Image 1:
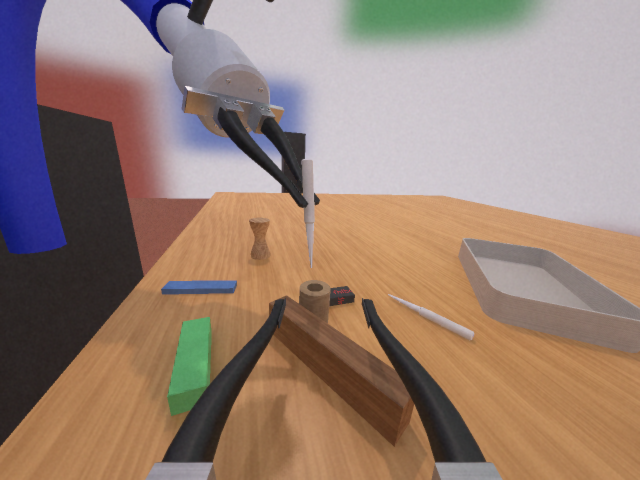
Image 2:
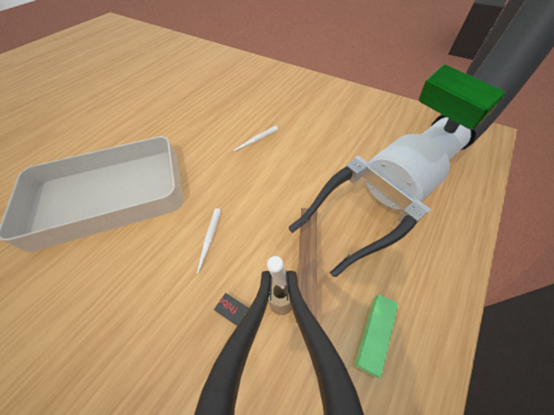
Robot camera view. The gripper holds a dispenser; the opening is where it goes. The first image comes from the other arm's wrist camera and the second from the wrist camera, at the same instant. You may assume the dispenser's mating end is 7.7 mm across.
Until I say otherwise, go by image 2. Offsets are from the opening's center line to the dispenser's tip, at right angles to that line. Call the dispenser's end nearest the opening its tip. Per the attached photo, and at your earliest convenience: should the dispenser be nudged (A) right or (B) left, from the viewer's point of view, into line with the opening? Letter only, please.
B
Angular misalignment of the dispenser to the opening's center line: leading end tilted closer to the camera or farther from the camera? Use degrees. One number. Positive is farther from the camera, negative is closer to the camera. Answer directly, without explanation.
8
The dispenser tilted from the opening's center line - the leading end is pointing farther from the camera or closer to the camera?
farther
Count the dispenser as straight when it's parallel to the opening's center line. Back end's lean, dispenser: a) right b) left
b
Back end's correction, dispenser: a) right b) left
a
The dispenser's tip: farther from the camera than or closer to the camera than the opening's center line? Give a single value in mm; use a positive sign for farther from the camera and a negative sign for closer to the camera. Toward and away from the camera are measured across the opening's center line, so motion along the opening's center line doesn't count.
-3.3
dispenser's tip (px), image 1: (311, 267)
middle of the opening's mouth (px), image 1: (315, 287)
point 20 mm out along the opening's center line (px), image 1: (316, 267)
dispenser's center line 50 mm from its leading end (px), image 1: (309, 212)
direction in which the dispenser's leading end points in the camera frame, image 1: [0.03, 0.98, 0.21]
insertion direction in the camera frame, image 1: [-0.06, 0.95, 0.32]
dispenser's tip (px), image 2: (283, 288)
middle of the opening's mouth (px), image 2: (280, 290)
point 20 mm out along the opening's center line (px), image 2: (280, 284)
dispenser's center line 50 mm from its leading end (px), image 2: (279, 277)
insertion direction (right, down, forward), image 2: [0.03, 0.56, 0.83]
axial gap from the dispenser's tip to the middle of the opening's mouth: 20.2 mm
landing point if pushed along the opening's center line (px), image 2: (283, 294)
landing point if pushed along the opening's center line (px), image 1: (310, 287)
